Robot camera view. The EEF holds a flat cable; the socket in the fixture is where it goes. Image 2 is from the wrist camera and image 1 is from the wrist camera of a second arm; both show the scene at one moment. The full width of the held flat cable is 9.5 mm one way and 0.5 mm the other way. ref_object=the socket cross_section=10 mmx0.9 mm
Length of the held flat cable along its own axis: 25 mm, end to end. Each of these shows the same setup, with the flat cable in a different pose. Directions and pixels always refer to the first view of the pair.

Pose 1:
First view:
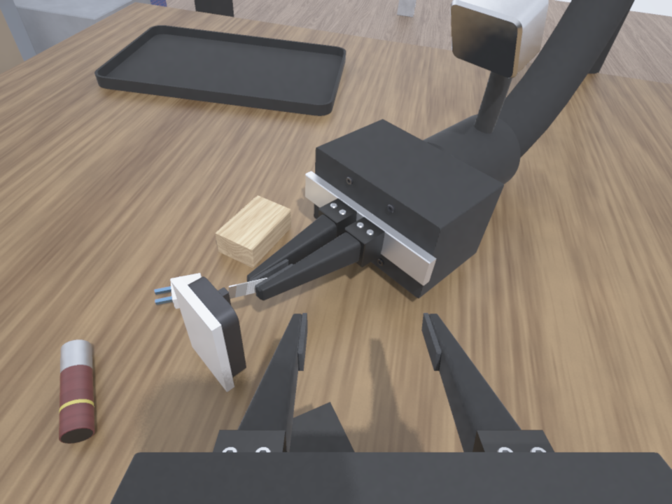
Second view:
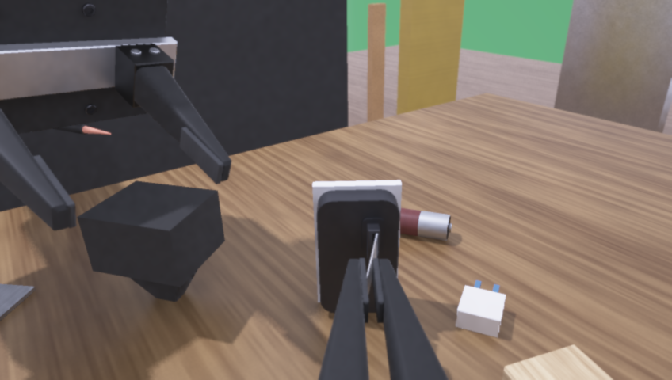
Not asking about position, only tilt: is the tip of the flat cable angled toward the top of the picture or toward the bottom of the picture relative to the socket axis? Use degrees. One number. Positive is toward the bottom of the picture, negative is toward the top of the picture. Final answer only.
-17
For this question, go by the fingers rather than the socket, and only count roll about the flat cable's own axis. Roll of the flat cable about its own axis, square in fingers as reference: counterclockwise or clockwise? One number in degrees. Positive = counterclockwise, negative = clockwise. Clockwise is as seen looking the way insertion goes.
4
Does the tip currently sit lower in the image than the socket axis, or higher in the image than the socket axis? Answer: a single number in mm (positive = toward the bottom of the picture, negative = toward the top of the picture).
-2.1
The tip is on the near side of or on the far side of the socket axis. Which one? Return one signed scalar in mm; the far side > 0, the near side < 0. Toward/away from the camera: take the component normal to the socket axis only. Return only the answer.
-0.7

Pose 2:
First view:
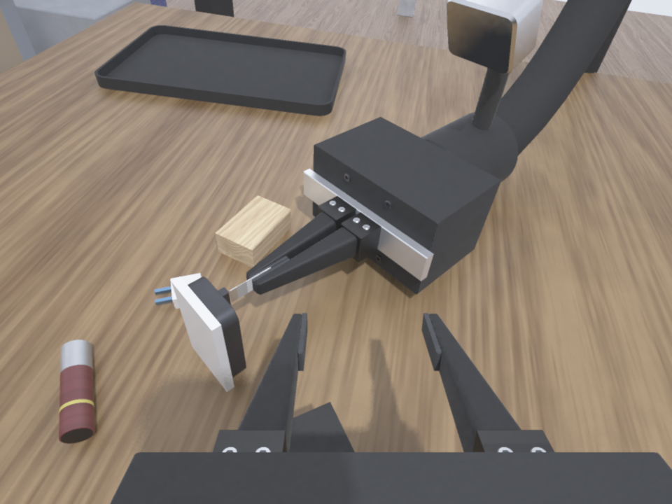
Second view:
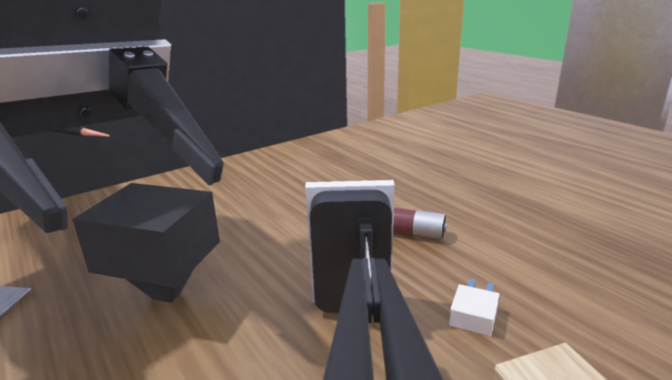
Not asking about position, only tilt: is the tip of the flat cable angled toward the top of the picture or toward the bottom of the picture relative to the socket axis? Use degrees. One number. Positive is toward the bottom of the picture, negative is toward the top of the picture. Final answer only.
0
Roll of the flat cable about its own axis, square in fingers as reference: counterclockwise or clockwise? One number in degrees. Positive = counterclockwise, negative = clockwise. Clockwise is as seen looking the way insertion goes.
2
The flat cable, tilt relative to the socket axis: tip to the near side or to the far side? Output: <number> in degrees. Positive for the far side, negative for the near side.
0
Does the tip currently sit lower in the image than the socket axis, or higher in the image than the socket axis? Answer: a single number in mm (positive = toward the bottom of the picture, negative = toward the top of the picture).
0.2
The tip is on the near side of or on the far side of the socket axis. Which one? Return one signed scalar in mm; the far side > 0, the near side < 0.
-0.1

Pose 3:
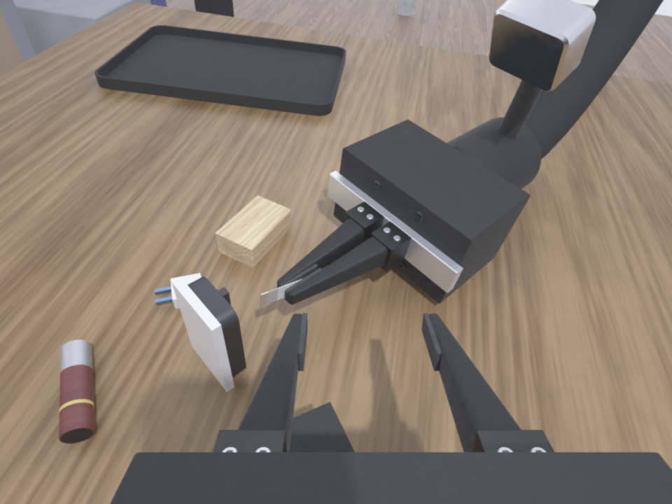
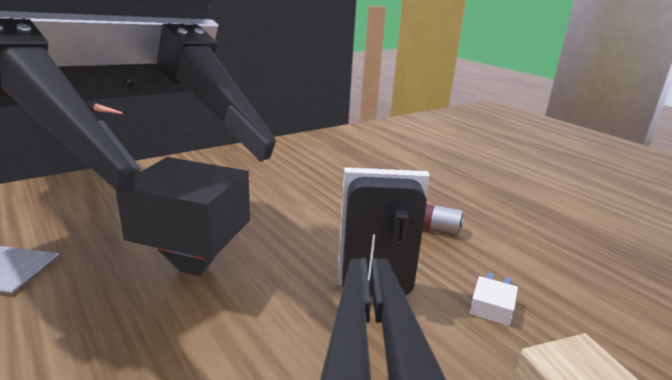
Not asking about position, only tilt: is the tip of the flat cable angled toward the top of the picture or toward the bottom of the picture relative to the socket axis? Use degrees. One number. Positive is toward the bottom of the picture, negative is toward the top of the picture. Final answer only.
-10
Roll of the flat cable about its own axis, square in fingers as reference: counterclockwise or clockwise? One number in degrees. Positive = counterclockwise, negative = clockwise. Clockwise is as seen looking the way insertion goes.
-1
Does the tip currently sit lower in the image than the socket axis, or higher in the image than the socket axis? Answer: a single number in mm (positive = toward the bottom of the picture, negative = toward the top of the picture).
9.8
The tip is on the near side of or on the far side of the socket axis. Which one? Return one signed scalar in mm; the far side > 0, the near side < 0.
-6.9

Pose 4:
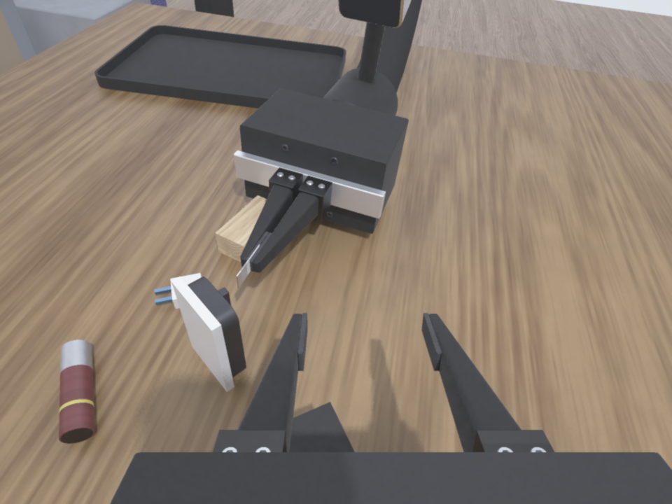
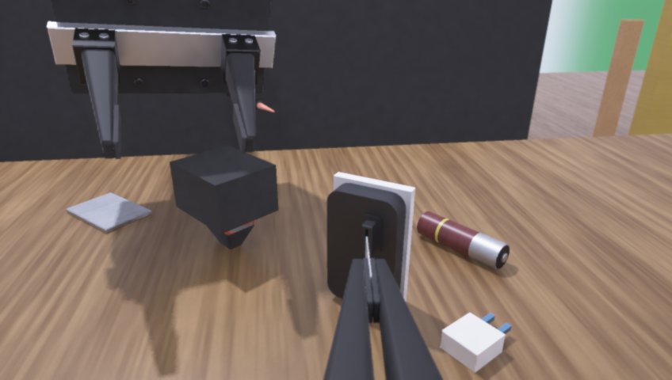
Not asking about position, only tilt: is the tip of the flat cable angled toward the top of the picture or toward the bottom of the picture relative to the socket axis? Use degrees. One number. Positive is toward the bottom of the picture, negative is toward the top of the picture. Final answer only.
21
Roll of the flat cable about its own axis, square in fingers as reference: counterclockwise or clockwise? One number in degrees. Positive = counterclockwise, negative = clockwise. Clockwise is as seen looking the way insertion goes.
0
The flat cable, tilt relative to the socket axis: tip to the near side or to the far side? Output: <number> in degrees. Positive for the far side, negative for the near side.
-18
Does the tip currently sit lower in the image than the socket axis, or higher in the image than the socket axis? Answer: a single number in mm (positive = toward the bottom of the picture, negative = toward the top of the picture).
-4.5
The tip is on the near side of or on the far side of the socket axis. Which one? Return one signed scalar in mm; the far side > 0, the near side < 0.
0.2

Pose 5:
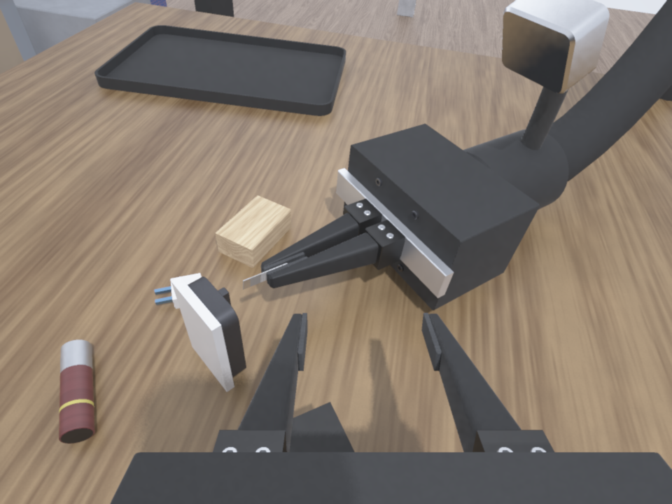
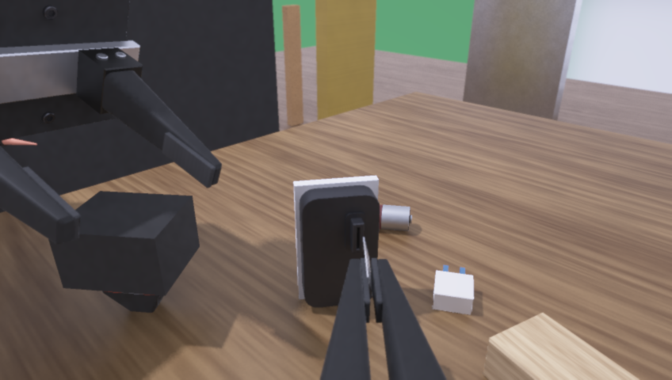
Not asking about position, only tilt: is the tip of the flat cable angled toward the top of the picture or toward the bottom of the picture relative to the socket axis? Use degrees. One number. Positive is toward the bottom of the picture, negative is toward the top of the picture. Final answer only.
-8
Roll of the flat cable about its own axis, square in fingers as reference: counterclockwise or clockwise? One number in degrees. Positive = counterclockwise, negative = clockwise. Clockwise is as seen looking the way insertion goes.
13
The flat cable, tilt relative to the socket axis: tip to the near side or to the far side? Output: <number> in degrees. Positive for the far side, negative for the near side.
6
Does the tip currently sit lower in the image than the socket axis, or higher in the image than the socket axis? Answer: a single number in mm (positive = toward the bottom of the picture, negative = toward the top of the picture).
-1.7
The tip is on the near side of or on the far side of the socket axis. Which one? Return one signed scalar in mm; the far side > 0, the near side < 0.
-0.9
